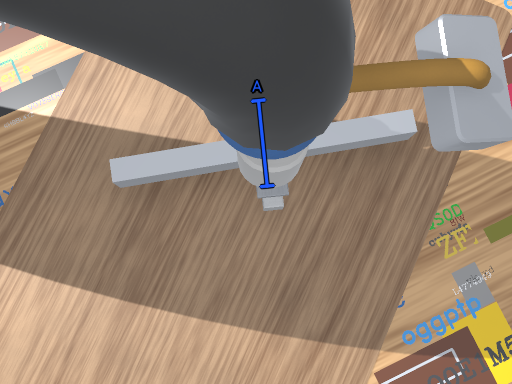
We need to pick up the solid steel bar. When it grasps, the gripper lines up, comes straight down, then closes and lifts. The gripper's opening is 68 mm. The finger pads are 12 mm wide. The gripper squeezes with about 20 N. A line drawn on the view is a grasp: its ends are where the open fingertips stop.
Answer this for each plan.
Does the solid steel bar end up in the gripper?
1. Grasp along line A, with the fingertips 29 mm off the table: No.
